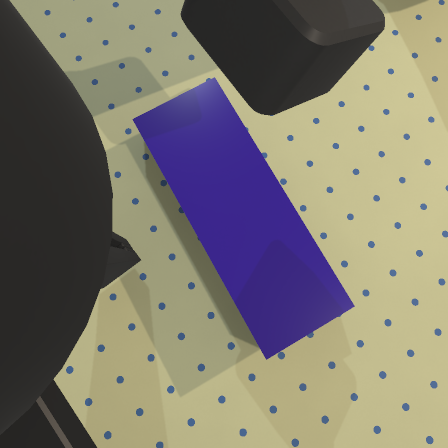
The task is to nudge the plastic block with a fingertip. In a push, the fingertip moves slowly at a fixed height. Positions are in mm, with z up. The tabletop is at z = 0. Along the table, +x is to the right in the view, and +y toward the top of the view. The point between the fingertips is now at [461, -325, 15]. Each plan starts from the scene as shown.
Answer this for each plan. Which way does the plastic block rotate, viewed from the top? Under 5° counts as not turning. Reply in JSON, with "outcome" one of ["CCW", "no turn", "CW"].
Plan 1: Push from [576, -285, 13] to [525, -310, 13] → {"outcome": "CW"}
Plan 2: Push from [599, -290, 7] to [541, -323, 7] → {"outcome": "CW"}
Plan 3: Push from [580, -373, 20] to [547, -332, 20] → {"outcome": "no turn"}
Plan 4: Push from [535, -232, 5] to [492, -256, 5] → {"outcome": "CCW"}
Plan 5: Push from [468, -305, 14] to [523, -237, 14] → {"outcome": "CW"}
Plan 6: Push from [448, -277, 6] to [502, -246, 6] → {"outcome": "CW"}
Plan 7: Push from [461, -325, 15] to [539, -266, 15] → {"outcome": "CW"}
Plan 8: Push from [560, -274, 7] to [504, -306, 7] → {"outcome": "CCW"}
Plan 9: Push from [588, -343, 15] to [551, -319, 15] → {"outcome": "CW"}
